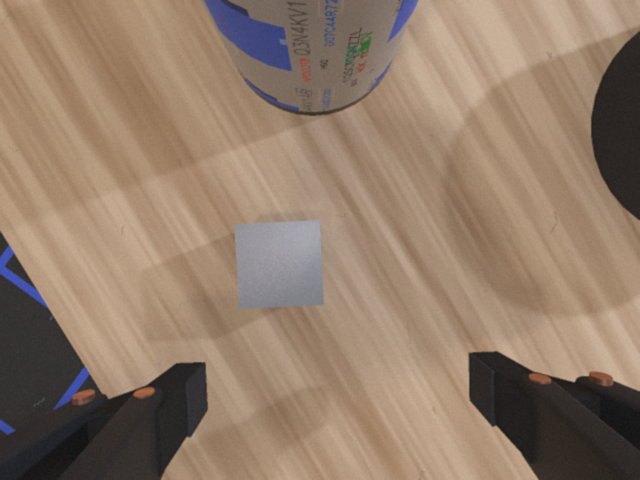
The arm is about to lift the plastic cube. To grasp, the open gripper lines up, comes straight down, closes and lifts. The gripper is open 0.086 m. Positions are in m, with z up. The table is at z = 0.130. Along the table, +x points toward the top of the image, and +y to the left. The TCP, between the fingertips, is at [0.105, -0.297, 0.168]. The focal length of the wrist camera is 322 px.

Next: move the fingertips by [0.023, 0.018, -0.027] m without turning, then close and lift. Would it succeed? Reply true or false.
true
